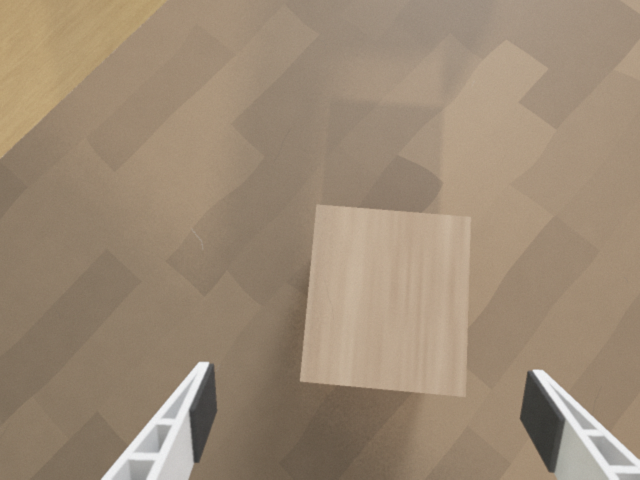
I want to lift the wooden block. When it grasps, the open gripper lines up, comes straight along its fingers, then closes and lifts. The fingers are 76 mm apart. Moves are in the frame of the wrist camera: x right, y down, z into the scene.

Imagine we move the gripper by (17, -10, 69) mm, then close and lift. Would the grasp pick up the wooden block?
Yes

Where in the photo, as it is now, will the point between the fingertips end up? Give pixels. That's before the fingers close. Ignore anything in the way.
(395, 309)

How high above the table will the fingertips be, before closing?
73 mm

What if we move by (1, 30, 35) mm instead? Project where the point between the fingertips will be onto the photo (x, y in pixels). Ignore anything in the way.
(359, 451)

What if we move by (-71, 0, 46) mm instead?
(147, 349)

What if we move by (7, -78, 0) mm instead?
(398, 76)

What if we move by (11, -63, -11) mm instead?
(423, 126)

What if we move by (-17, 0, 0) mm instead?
(300, 390)

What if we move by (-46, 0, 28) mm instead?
(208, 362)

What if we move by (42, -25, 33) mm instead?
(492, 278)
